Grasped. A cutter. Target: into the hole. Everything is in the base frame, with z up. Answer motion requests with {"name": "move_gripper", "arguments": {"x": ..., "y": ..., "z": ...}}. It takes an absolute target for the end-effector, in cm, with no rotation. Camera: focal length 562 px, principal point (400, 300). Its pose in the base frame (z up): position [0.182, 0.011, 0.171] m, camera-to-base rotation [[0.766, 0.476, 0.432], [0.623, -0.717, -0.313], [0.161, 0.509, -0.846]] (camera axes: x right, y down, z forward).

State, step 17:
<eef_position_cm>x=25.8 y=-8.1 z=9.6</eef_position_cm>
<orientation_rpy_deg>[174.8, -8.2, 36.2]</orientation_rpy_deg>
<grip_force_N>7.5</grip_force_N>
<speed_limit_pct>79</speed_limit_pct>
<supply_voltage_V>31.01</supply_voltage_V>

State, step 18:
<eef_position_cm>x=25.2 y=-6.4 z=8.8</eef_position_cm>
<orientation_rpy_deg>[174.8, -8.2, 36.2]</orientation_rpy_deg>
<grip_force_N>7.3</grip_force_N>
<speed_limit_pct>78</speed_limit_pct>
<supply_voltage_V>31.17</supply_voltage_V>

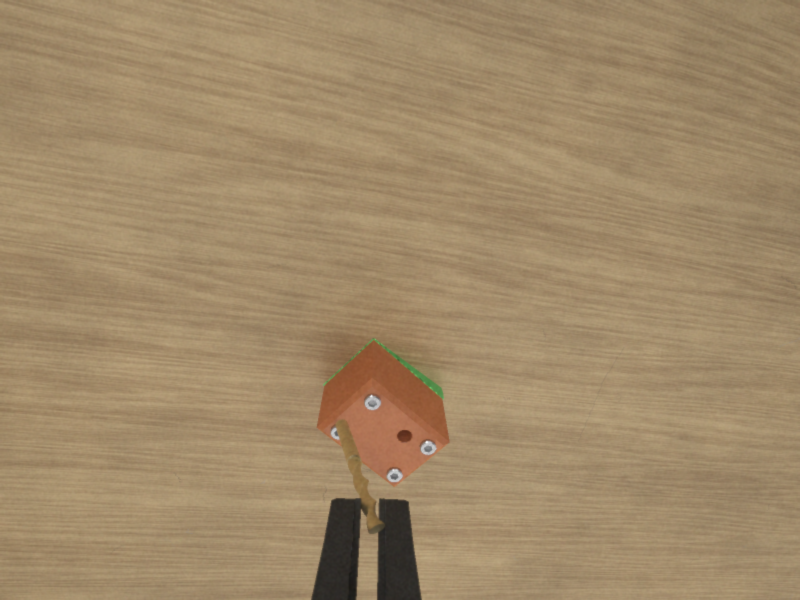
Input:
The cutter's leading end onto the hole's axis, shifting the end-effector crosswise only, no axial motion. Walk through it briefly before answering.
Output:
Now at x=25.2 y=-6.4 z=8.8
Move by x=2.6 y=-0.3 z=0.5
x: 25.2 + 2.6 = 27.8
y: -6.4 - 0.3 = -6.7
z: 8.8 + 0.5 = 9.3
Final answer: {"name": "move_gripper", "arguments": {"x": 27.8, "y": -6.7, "z": 9.3}}
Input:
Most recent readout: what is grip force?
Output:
7.3 N
